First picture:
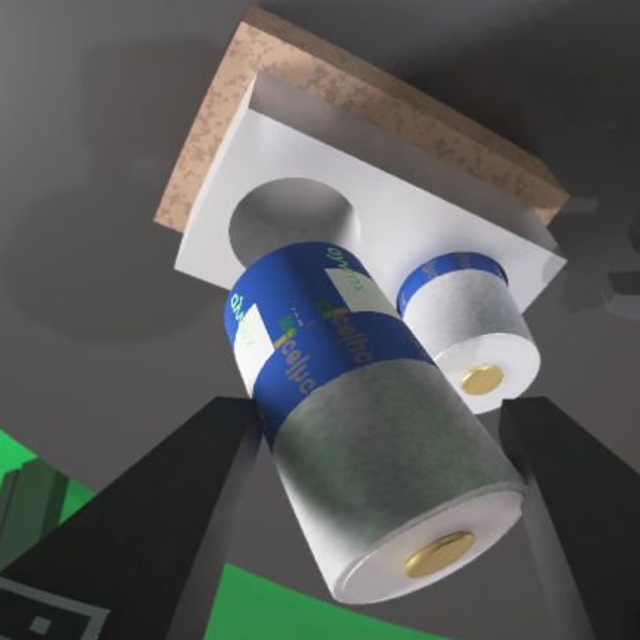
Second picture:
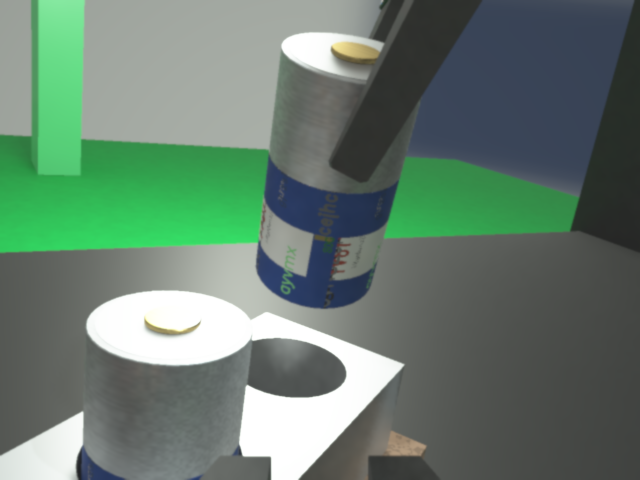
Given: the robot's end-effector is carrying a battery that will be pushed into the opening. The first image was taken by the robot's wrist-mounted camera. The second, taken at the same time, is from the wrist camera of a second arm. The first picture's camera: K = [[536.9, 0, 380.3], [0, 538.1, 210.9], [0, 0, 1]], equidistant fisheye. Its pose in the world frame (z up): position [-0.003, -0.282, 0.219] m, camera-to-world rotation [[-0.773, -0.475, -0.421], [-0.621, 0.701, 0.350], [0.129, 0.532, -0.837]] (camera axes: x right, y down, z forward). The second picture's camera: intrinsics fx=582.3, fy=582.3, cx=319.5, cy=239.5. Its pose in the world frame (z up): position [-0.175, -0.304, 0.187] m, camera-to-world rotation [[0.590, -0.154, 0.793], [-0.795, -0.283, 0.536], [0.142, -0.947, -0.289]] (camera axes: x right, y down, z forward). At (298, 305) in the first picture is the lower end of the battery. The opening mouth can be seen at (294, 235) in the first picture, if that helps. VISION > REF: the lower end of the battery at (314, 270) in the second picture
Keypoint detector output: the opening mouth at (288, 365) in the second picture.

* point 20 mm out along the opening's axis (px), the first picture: (294, 284)
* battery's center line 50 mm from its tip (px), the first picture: (403, 496)
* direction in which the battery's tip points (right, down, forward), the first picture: [-0.43, -0.48, 0.77]
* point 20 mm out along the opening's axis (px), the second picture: (297, 303)
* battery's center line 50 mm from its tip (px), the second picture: (346, 102)
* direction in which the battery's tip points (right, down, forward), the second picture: [-0.16, 0.81, 0.57]
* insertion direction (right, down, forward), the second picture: [-0.14, 0.95, 0.29]
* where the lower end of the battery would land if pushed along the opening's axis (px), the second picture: (299, 368)
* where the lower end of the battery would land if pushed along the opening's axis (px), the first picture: (297, 225)
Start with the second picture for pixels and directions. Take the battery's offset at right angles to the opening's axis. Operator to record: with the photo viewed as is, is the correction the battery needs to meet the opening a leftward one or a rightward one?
Leftward
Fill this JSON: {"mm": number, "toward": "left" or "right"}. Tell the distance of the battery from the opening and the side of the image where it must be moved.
{"mm": 3.4, "toward": "left"}
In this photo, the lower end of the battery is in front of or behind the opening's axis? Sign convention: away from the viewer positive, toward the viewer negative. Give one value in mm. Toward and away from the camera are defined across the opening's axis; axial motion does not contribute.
-1.0
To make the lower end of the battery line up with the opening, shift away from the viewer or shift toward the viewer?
away
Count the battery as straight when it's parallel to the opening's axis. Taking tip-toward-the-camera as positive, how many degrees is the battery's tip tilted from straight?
-18 degrees
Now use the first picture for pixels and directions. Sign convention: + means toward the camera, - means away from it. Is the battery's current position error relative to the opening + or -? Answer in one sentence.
The error is +.
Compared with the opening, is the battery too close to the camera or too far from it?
Too close
